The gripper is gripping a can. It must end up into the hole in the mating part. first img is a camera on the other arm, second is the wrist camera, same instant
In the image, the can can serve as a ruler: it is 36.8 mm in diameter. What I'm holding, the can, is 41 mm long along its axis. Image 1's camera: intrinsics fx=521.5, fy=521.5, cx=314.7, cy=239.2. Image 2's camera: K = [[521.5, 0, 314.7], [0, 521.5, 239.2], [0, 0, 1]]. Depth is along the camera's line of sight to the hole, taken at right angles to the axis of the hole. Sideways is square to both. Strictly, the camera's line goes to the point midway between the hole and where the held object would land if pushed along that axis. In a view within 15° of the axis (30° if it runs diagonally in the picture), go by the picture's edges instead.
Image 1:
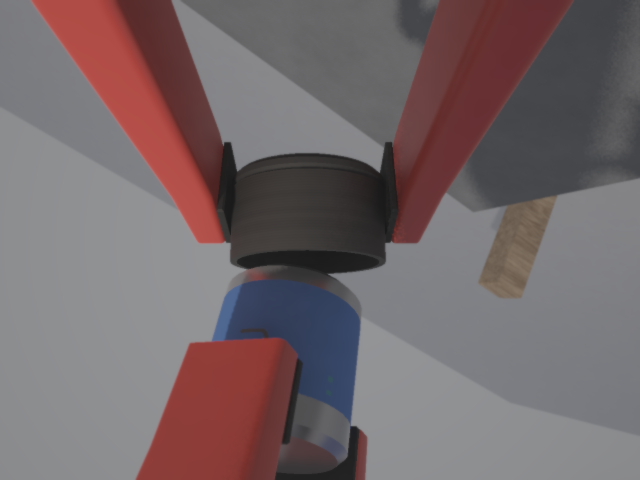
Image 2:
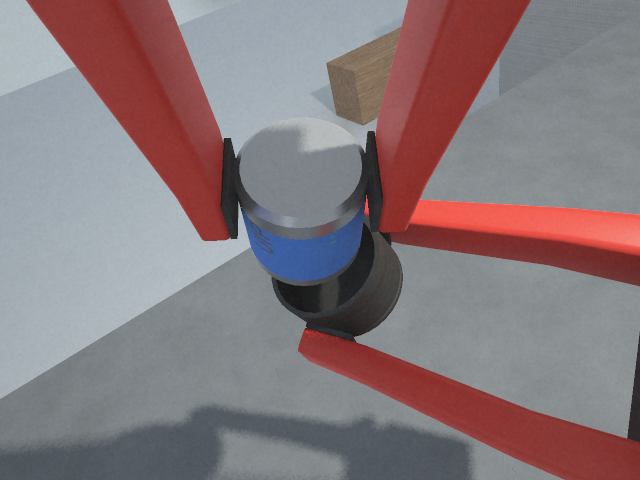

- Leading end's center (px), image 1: [294, 298]
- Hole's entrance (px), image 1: [308, 263]
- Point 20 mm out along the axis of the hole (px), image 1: [307, 339]
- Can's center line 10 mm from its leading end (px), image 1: [288, 331]
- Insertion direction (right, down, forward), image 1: [0.00, -0.98, 0.21]
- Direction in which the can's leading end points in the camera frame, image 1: [0.14, -0.79, 0.60]
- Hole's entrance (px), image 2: [323, 259]
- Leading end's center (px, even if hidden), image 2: [305, 238]
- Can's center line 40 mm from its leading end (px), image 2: [300, 166]
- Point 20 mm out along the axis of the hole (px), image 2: [294, 233]
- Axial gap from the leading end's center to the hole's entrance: 9.2 mm
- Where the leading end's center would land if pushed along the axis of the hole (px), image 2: [318, 249]
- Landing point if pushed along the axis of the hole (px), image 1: [295, 265]

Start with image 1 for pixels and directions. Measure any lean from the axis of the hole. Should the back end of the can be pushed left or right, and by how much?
Right, 9°

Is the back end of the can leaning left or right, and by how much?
Left, 9°

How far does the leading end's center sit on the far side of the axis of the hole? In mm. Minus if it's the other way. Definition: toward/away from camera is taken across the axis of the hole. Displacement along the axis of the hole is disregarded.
3.4

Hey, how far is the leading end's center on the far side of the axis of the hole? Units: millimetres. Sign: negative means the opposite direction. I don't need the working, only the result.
3.4

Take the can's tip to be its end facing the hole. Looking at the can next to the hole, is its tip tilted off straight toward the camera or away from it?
Its tip is tilted off away from the camera.

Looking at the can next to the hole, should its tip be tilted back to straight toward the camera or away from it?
Its tip should be tilted back toward the camera.

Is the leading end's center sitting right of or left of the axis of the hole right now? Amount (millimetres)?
Left, 3.5 mm

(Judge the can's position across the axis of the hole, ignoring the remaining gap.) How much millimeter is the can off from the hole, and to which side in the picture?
3.5 mm to the left

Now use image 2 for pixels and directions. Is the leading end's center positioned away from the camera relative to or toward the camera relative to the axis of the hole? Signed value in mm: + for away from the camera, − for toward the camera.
4.6

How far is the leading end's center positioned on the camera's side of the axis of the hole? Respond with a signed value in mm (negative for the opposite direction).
-4.6
